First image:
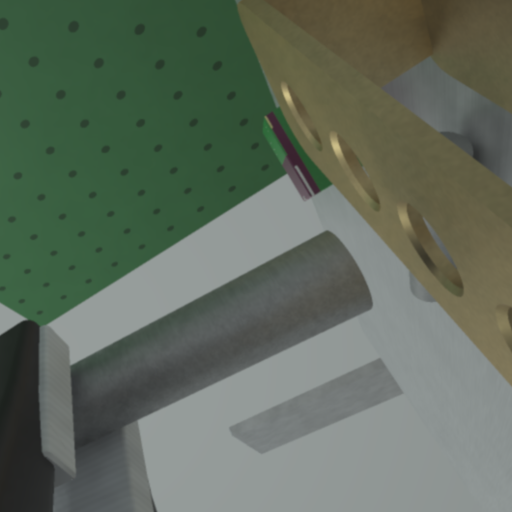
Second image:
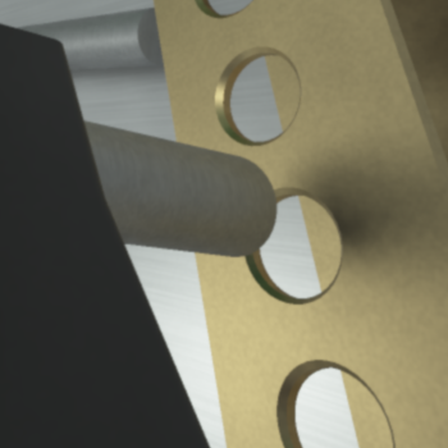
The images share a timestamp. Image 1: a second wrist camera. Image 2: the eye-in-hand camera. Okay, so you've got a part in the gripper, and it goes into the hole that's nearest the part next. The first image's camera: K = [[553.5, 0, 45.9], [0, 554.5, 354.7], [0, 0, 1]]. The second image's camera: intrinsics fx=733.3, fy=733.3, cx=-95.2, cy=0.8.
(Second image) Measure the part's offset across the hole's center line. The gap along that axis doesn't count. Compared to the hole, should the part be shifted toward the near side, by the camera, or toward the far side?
Toward the near side, 2.1 mm.
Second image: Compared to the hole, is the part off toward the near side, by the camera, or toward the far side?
Toward the far side, 2.1 mm.
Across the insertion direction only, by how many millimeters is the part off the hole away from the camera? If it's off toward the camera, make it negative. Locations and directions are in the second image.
+2.1 mm
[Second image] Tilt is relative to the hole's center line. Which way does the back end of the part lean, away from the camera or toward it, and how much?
Toward the camera, 6.8 degrees.
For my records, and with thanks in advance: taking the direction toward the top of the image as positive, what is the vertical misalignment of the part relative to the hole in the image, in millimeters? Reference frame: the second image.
+3.8 mm
